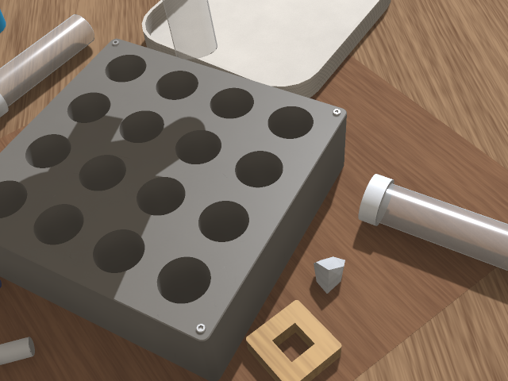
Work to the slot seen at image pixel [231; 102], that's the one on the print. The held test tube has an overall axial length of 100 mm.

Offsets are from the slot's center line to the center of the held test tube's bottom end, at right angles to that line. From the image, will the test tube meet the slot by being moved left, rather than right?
No
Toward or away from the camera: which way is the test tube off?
Away from the camera
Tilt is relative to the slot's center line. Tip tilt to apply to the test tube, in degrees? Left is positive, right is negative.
+3°
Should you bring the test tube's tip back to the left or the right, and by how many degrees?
The left, 3°
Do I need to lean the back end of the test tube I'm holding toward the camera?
Yes.
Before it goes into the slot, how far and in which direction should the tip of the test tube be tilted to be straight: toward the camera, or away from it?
20° away from the camera
